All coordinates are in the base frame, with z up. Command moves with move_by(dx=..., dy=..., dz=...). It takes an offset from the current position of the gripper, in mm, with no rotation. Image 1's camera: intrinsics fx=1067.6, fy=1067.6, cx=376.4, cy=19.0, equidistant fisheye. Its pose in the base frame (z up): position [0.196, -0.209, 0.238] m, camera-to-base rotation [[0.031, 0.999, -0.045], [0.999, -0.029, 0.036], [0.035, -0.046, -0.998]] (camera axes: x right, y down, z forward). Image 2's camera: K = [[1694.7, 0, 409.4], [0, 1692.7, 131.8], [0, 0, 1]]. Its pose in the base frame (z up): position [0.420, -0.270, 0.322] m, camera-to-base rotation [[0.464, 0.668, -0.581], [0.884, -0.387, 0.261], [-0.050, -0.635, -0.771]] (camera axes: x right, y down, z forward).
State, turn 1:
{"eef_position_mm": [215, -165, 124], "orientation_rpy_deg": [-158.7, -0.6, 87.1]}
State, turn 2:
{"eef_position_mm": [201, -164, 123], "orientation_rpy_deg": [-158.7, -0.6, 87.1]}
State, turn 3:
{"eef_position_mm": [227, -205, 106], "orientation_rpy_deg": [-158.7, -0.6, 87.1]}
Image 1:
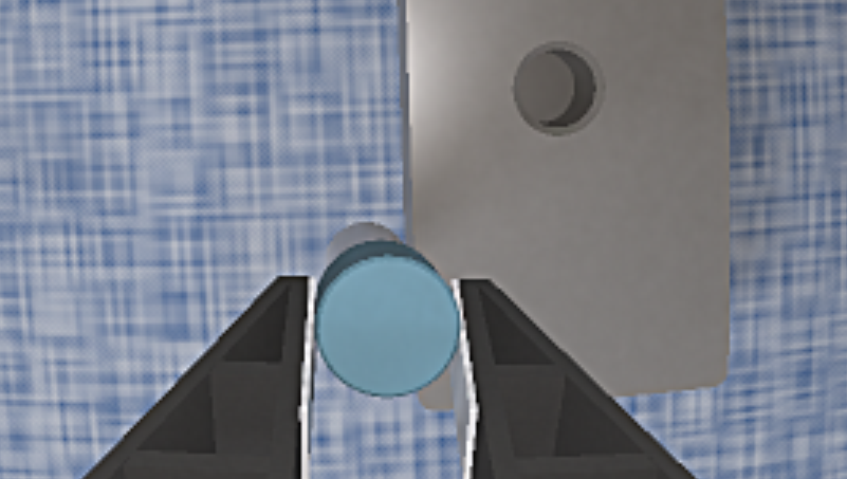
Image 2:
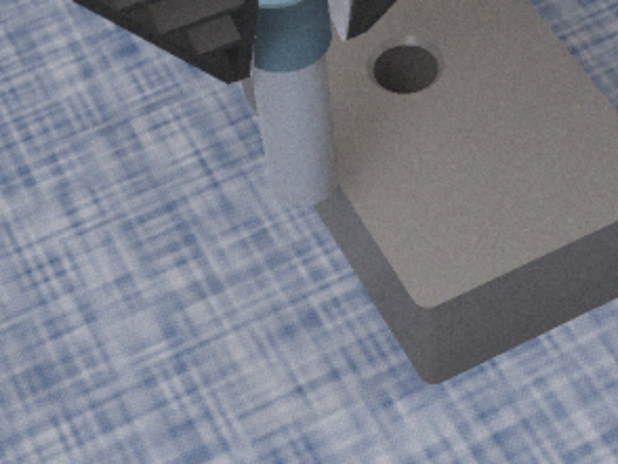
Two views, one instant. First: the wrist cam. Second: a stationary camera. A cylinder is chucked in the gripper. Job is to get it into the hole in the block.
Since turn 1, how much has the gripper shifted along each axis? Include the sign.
[12, -40, -18]
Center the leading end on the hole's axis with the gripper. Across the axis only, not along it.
move_by(dx=-27, dy=35, dz=0)
